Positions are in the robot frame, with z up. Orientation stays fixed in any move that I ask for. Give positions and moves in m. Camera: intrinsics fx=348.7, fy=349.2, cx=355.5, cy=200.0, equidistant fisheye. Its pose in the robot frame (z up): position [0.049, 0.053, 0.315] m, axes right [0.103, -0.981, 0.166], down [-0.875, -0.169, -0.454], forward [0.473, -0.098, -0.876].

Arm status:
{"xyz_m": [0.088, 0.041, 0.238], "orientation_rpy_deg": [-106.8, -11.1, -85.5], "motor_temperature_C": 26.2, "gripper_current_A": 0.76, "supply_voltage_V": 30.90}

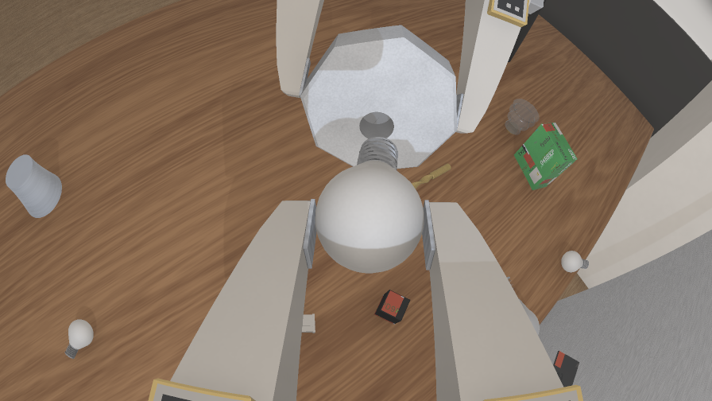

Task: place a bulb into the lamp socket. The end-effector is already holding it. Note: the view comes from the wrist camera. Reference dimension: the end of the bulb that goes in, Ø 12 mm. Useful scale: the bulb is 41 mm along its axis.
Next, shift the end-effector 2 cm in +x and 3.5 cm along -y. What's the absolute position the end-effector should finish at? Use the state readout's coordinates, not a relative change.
[0.108, 0.006, 0.238]

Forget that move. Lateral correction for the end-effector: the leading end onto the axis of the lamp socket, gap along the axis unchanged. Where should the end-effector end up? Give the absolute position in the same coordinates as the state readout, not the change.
[0.086, 0.040, 0.230]
